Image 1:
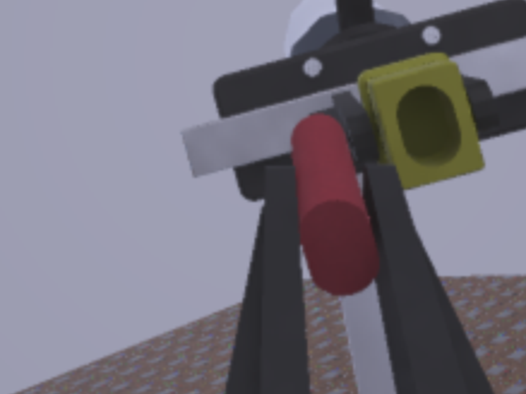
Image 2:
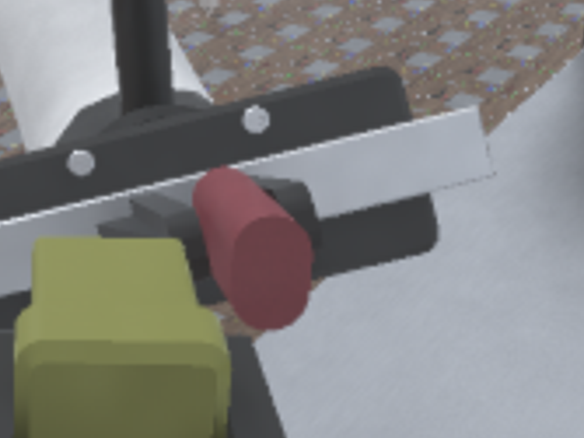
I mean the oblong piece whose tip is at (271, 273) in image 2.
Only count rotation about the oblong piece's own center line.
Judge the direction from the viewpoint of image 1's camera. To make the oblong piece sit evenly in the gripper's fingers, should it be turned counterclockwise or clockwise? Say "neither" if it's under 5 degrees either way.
clockwise

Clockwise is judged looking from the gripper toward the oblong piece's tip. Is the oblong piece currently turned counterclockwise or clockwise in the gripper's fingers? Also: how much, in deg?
counterclockwise, 15 degrees

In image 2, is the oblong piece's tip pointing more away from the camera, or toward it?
toward
